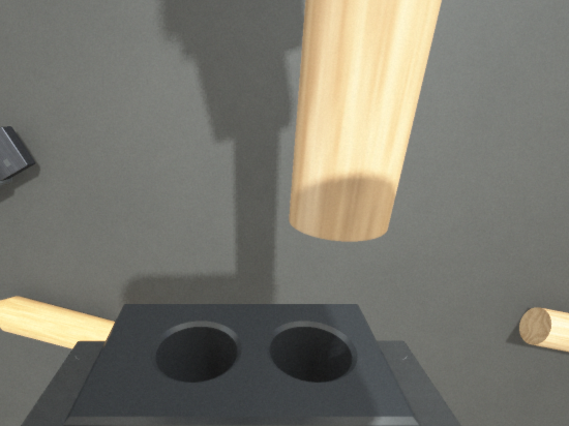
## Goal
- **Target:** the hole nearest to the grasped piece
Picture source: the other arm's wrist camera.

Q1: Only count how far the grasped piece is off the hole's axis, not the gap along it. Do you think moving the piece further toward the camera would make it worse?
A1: Yes

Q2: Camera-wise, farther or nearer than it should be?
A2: Nearer

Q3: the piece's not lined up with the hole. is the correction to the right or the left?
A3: to the left

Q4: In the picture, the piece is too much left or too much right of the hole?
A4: Too much right

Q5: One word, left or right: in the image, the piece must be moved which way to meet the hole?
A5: left
